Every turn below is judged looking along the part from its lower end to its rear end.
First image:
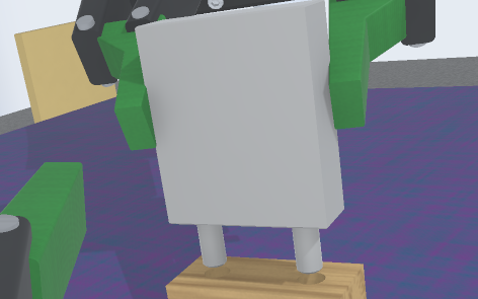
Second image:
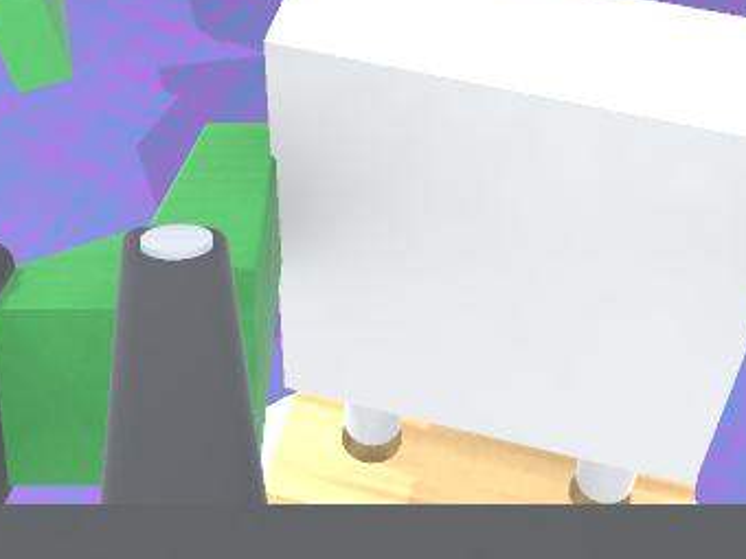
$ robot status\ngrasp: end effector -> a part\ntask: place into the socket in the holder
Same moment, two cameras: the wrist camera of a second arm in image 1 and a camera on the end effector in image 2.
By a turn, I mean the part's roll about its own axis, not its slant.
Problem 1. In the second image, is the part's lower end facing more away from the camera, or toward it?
away
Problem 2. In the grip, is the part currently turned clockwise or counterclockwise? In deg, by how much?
16 degrees counterclockwise
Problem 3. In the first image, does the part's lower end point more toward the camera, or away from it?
away
